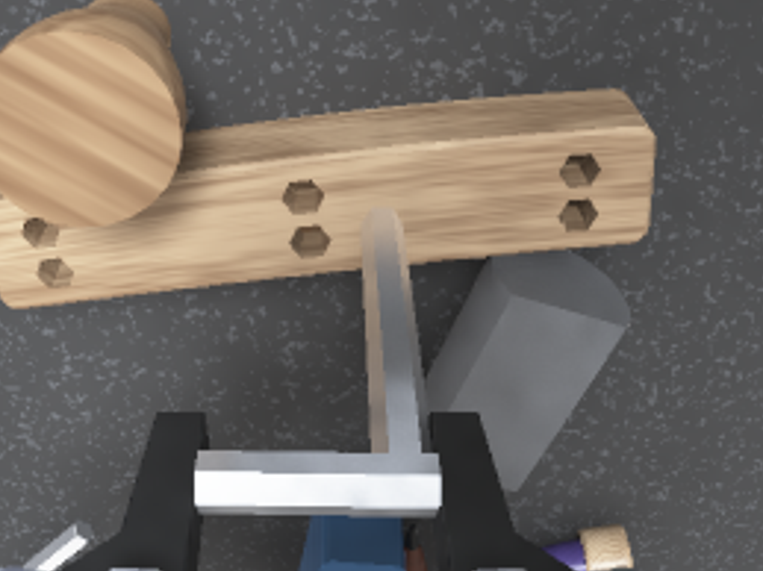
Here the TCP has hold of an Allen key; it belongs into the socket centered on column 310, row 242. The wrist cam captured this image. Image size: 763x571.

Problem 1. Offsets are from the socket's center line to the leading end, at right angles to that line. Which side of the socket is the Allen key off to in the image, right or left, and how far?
Right, 14.8 mm
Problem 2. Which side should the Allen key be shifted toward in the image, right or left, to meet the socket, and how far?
Left, 14.8 mm
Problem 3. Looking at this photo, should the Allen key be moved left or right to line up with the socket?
It should be moved left.
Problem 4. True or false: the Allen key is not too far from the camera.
True
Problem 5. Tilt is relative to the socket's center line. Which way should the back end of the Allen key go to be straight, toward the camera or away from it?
Away from the camera, by 6°.
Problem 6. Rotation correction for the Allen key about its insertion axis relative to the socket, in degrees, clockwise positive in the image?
-8
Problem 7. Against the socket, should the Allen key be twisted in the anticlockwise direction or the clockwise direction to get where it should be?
anticlockwise
